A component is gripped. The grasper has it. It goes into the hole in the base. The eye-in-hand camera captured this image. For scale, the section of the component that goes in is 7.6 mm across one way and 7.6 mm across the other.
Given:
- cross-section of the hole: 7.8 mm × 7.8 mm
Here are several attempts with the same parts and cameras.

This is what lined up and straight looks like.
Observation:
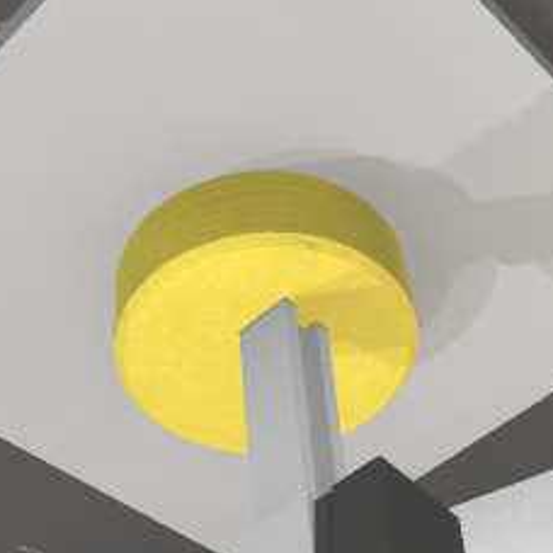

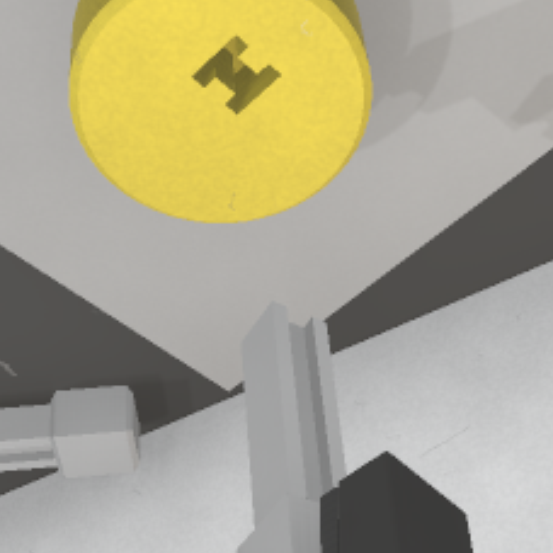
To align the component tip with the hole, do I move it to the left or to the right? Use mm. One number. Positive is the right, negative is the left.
-3

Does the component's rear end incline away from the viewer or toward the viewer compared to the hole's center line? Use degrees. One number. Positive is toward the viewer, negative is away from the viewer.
0.0

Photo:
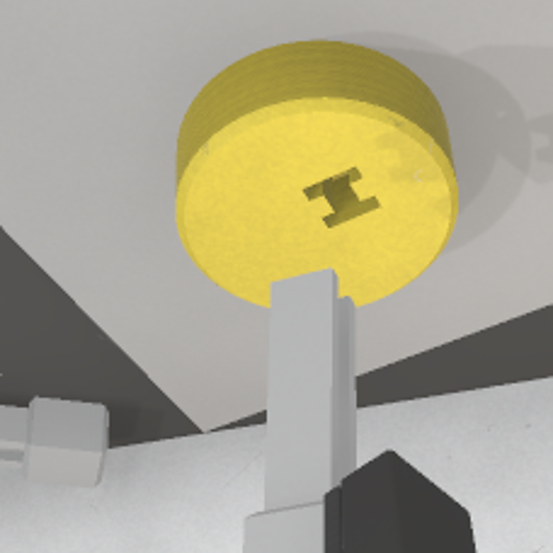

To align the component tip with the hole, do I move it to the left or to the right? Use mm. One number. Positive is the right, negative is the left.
4

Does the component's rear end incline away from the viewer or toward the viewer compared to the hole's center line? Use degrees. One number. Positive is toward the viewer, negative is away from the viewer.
-6.6

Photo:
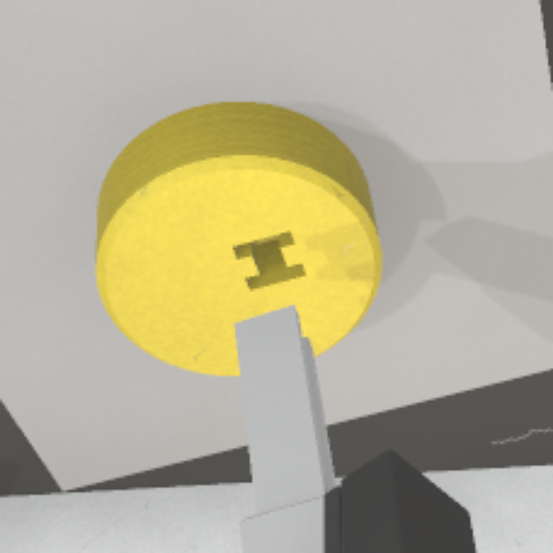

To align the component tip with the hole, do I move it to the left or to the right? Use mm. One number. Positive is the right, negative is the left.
0

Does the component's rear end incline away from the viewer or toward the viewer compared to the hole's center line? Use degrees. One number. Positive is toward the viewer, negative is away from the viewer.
0.3

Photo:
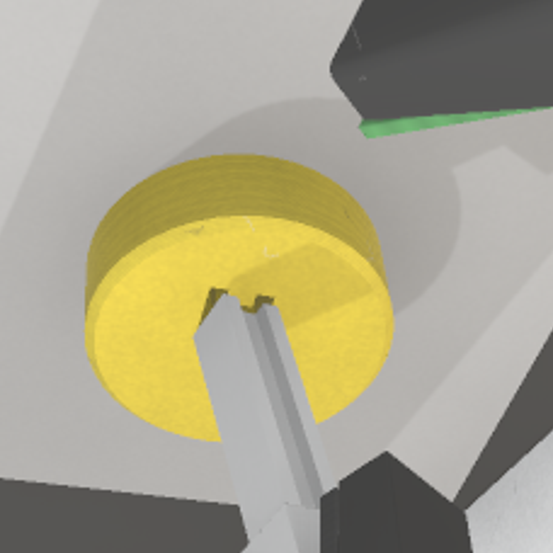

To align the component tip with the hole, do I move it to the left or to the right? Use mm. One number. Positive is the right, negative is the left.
0

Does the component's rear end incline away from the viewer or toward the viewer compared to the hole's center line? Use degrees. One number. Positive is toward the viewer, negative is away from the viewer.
-6.1

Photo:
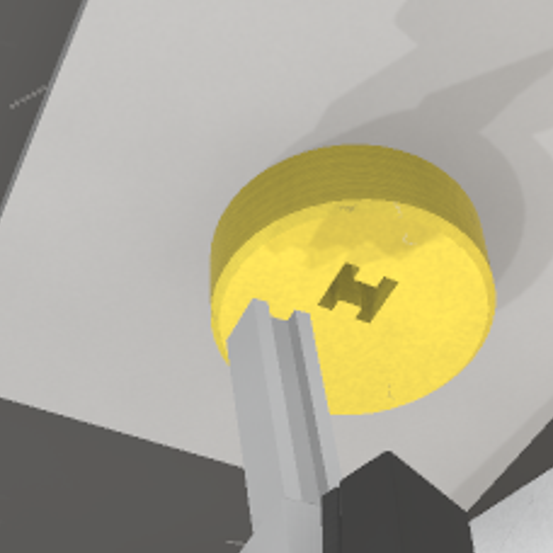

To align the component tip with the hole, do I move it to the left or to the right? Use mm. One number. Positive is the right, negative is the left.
12

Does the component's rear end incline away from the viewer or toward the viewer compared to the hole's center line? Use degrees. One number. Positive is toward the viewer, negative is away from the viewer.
-3.3
